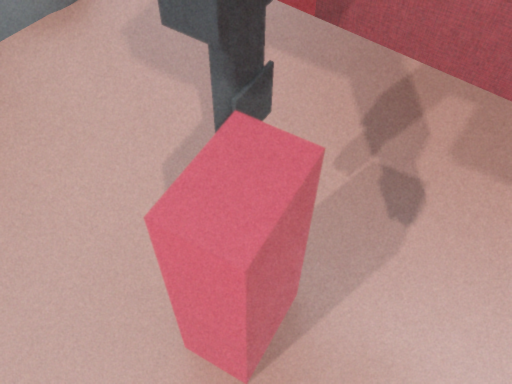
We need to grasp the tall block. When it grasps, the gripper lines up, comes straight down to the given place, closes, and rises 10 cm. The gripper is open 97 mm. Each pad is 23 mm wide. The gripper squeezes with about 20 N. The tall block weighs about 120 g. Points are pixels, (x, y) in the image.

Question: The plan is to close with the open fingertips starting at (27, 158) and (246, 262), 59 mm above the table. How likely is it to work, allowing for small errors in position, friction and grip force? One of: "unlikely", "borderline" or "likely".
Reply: unlikely
